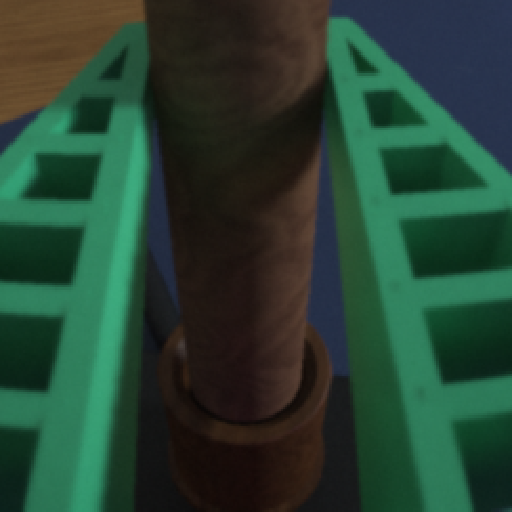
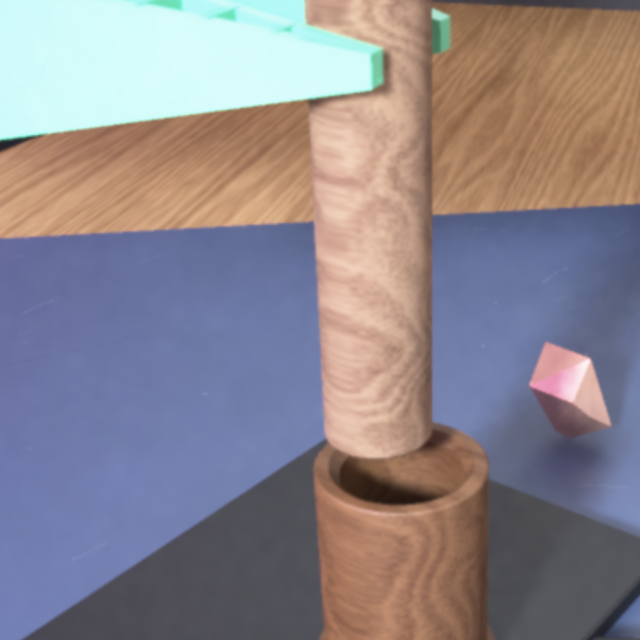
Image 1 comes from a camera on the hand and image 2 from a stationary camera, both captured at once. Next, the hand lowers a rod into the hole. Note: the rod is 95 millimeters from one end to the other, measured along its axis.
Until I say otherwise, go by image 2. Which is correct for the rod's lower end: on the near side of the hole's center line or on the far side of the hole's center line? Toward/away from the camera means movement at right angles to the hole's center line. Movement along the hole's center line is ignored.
Far side

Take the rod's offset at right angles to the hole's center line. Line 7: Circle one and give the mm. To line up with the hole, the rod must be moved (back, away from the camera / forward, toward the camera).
Forward, toward the camera, 2.2 mm

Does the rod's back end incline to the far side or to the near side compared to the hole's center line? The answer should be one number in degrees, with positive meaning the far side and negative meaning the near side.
-0.3

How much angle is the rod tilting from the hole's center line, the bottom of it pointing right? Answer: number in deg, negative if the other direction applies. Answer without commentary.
-0.6
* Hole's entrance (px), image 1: (244, 367)
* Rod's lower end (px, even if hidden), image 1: (245, 375)
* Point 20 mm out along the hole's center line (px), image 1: (243, 317)
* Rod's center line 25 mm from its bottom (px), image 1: (243, 306)
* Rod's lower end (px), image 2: (378, 433)
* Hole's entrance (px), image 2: (401, 463)
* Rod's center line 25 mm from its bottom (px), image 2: (375, 317)
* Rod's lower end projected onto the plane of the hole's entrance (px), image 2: (379, 458)
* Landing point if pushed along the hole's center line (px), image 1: (245, 388)
